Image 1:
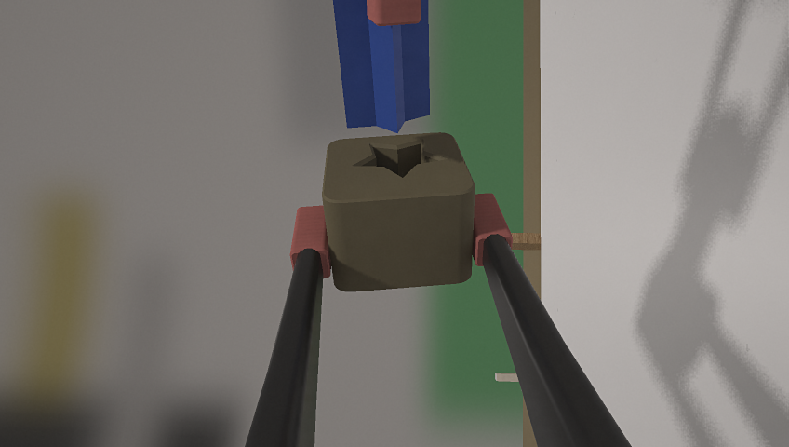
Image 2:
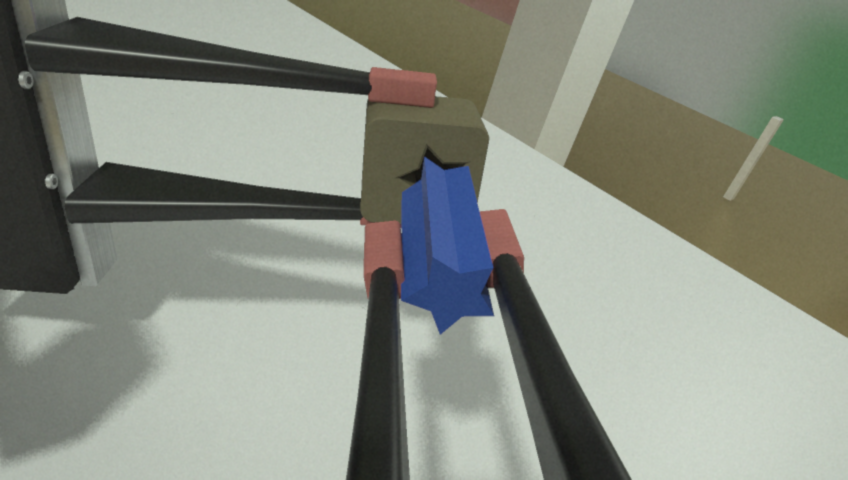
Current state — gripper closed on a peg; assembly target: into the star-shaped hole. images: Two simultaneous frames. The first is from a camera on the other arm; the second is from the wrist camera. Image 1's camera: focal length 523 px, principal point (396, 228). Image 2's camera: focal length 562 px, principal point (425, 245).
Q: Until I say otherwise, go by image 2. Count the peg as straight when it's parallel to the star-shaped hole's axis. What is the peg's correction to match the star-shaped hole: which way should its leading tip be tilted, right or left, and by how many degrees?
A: Left, 2 degrees

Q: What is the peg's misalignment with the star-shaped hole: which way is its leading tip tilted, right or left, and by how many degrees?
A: Right, 2 degrees

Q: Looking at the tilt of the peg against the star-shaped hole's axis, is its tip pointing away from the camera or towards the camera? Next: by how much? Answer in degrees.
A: 1° away

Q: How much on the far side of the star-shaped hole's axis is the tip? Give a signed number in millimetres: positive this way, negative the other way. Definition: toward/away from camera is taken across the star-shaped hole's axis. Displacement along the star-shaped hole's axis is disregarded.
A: -2.9

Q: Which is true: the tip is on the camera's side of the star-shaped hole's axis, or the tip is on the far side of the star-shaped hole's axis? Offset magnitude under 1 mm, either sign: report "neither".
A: camera's side

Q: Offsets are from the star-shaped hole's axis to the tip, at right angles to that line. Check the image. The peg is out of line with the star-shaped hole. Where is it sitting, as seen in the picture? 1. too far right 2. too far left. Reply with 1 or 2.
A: 1

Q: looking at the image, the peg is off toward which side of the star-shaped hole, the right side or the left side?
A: the right side

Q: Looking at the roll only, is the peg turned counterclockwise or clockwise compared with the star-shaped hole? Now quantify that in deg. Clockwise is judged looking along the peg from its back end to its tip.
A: 12° counterclockwise

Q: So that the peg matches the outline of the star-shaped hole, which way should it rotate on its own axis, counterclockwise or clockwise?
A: clockwise
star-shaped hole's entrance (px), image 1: (398, 156)
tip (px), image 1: (385, 116)
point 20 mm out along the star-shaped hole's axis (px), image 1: (395, 84)
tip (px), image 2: (439, 189)
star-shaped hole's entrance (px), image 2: (434, 181)
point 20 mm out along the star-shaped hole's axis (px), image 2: (440, 210)
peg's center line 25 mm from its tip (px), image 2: (444, 228)
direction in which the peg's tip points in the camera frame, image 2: [-0.03, -0.52, 0.85]
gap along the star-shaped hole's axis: 11.6 mm
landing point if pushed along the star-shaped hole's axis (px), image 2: (435, 173)
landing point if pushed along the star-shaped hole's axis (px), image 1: (387, 156)
